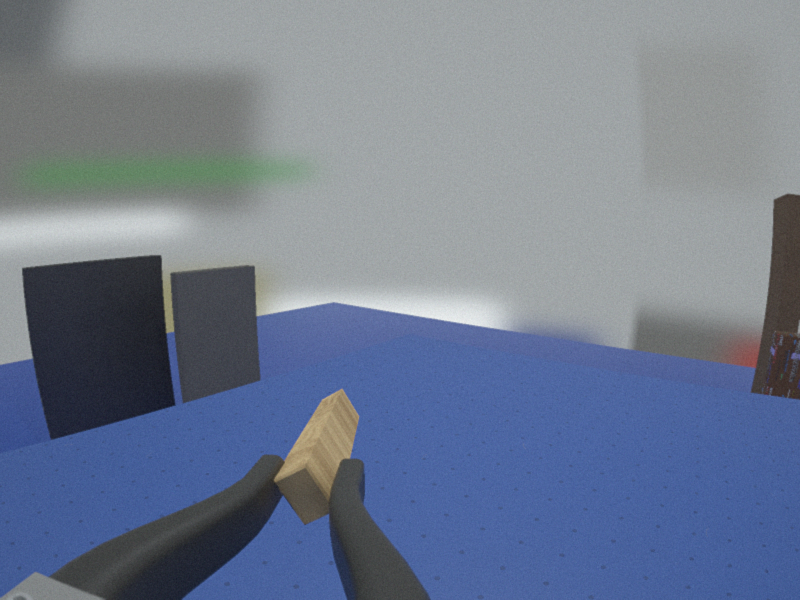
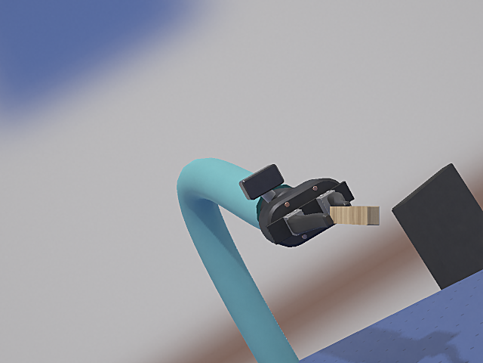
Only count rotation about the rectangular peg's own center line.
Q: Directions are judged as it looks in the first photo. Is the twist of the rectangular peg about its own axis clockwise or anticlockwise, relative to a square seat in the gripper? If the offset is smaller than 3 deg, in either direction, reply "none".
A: Anticlockwise
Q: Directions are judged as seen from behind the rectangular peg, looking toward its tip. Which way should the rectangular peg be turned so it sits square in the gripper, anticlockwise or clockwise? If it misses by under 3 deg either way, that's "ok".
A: Clockwise
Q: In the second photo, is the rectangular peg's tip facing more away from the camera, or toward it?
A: Toward
